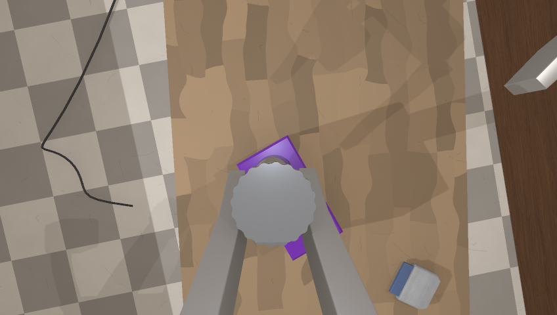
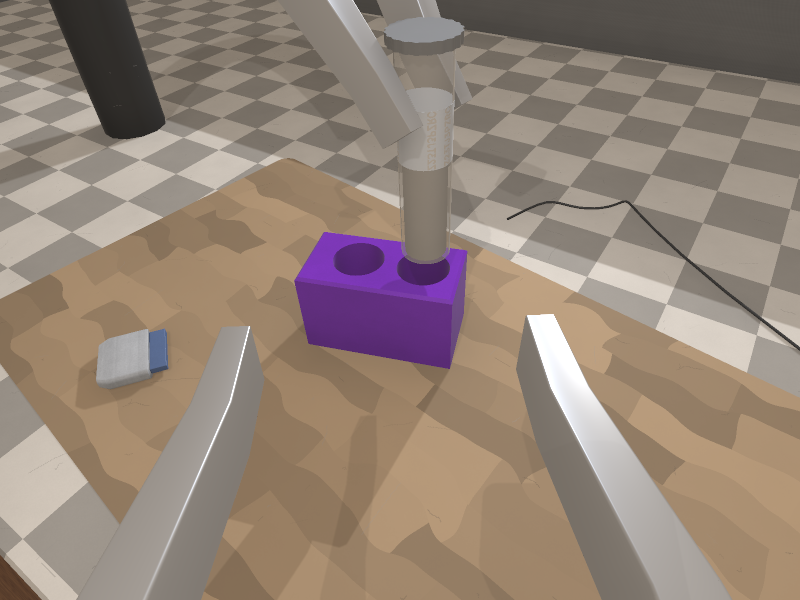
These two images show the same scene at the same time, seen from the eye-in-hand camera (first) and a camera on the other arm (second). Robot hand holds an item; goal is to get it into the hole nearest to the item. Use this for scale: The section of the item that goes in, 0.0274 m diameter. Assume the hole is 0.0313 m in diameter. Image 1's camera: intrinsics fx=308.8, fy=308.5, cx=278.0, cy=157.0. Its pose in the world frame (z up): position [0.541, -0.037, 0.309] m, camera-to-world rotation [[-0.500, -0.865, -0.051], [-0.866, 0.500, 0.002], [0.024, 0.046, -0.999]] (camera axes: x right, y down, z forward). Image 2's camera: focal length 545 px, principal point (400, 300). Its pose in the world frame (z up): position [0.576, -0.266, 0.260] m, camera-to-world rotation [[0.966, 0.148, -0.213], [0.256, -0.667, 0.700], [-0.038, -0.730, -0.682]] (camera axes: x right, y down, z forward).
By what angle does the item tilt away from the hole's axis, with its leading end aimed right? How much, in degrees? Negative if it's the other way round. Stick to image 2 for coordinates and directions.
0
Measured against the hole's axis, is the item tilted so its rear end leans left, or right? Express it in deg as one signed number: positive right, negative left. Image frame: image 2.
0
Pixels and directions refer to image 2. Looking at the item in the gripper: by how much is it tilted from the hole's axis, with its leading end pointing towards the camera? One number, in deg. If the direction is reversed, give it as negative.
0
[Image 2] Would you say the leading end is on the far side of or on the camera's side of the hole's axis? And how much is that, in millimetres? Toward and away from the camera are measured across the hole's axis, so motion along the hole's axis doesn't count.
1.0 mm to the far side
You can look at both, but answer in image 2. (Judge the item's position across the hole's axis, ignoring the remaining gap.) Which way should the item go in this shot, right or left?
It should go left.
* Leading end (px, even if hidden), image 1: (272, 174)
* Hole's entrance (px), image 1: (274, 173)
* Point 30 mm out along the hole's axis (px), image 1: (274, 177)
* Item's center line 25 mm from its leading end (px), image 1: (272, 178)
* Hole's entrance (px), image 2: (423, 267)
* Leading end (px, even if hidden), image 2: (425, 250)
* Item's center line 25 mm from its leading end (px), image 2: (425, 213)
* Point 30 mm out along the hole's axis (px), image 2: (422, 225)
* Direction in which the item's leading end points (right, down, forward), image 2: [0.04, 0.73, 0.68]
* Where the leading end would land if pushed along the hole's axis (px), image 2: (425, 266)
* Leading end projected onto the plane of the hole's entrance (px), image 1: (272, 173)
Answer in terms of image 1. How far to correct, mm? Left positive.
-1.8 mm
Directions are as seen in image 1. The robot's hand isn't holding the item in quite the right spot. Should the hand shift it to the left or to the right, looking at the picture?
It should shift it to the right.
